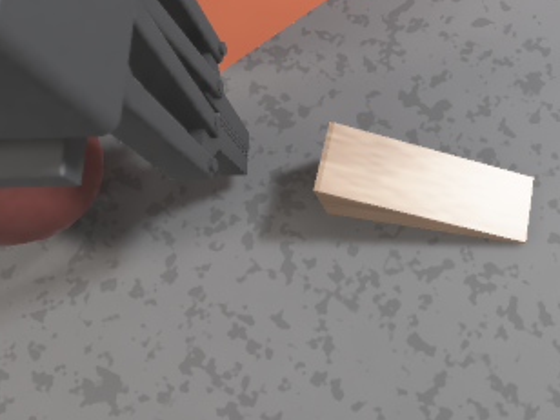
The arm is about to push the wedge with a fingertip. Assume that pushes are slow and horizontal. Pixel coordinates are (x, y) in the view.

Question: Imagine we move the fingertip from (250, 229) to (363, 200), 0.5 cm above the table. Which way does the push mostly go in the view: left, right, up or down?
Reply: right

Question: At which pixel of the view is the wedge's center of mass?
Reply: (403, 184)

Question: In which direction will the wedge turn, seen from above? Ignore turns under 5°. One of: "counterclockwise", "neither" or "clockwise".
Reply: neither
